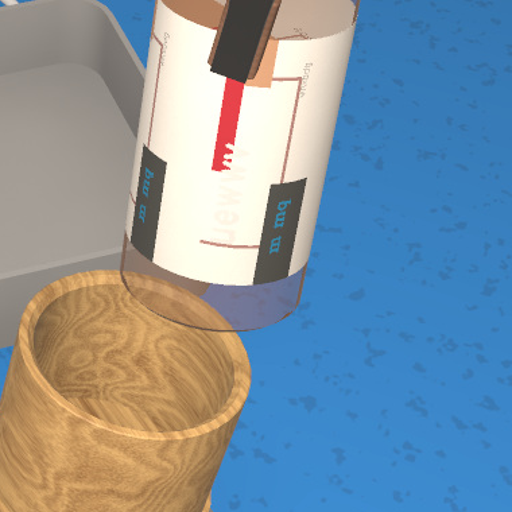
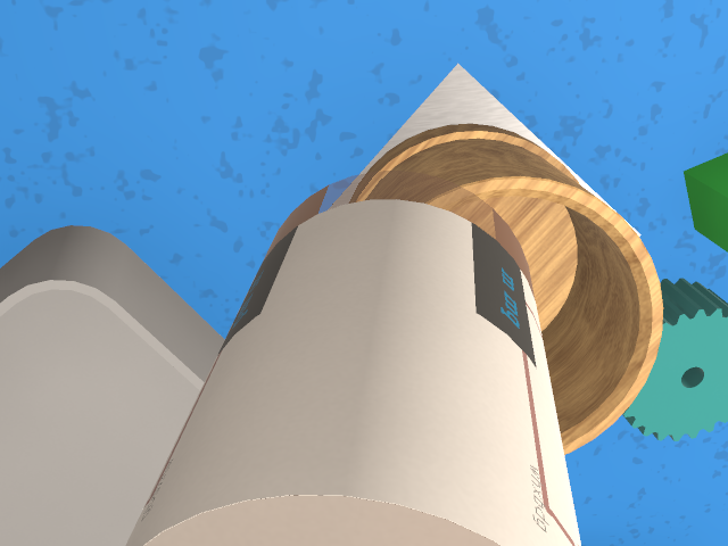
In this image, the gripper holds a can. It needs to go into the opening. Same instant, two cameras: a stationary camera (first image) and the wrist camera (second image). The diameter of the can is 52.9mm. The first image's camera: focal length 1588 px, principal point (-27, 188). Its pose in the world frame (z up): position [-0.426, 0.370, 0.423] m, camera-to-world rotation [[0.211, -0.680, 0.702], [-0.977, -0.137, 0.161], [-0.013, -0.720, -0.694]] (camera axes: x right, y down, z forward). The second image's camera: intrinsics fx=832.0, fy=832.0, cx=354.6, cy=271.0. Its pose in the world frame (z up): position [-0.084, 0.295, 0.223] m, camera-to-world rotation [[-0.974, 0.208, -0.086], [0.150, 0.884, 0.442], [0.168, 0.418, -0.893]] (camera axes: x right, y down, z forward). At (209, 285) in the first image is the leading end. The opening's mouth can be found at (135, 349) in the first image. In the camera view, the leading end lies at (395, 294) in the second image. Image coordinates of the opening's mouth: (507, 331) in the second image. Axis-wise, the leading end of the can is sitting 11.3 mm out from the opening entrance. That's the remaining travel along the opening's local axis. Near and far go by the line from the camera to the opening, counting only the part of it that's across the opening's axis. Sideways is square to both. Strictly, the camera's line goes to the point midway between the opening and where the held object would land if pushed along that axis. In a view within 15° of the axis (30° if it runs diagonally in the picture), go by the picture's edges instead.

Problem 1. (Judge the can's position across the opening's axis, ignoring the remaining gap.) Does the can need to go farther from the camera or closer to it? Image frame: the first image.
Closer to the camera, by 24 mm.
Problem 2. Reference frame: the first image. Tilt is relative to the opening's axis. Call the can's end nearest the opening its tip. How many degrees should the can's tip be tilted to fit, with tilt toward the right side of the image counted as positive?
-8.1°
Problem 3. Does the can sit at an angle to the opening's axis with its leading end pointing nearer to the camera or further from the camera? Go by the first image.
nearer
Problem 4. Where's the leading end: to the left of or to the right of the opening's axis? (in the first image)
right
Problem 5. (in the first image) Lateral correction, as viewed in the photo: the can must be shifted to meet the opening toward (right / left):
Left
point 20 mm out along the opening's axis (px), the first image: (152, 298)
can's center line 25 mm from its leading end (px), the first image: (221, 210)
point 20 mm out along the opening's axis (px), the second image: (527, 369)
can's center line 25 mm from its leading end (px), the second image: (386, 361)
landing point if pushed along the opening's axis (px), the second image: (392, 276)
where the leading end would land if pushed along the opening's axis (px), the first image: (199, 312)
